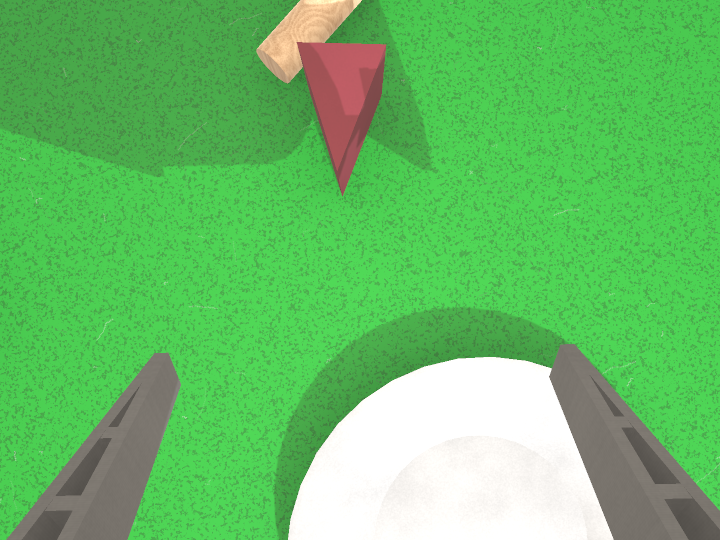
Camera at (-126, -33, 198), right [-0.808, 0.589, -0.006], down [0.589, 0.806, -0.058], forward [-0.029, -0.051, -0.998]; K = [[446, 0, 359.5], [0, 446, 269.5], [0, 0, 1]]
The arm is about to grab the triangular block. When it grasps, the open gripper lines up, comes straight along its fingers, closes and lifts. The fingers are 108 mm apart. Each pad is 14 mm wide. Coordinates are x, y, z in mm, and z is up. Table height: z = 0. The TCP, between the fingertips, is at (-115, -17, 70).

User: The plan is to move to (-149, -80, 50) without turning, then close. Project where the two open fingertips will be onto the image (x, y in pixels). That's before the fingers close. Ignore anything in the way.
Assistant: (178, 147) and (497, 139)

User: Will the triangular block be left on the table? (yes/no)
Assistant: yes

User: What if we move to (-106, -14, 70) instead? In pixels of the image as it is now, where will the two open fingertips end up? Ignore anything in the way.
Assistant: (156, 396) and (537, 388)

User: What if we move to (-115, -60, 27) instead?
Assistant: (158, 259) and (437, 253)

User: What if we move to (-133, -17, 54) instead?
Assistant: (243, 326) and (578, 319)

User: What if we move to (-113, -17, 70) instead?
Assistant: (169, 373) and (548, 365)
